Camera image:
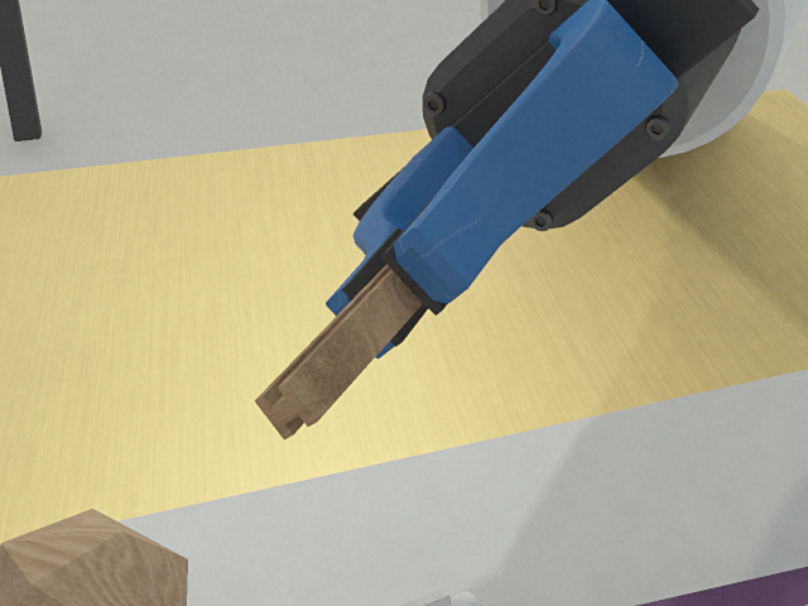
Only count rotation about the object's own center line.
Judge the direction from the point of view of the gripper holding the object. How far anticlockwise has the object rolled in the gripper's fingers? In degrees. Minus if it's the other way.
7

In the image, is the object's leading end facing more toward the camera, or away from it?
Toward
